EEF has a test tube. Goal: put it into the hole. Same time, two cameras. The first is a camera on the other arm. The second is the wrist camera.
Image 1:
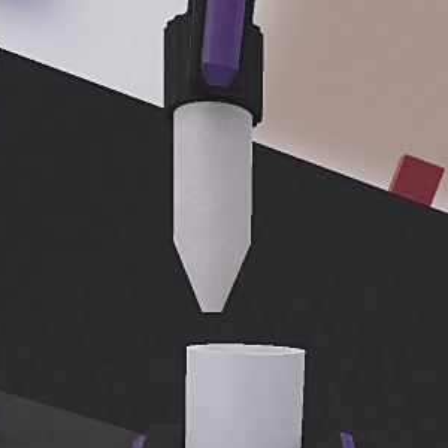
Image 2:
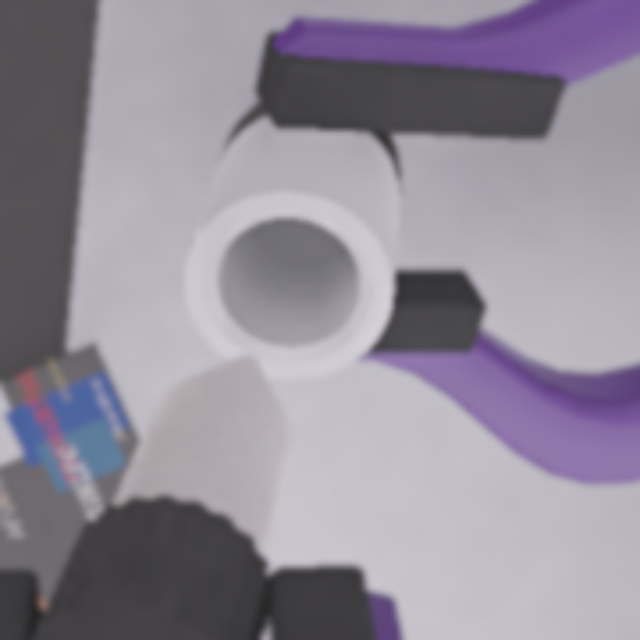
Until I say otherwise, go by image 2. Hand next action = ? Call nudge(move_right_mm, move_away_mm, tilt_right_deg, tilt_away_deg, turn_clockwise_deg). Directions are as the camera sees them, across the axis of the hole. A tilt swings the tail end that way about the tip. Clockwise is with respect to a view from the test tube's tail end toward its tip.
nudge(2.2, -5.8, 4, -1, 0)
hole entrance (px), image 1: (246, 348)
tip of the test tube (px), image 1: (211, 311)
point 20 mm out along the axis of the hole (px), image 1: (249, 220)
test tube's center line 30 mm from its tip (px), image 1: (213, 120)
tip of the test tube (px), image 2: (245, 369)
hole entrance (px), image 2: (287, 289)
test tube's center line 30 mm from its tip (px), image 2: (174, 574)
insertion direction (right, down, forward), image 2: [0.13, -0.60, 0.79]
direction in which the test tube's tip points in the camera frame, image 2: [0.19, -0.60, 0.78]
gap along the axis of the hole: 5.7 mm
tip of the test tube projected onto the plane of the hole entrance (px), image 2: (252, 338)
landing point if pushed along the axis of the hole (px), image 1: (211, 346)
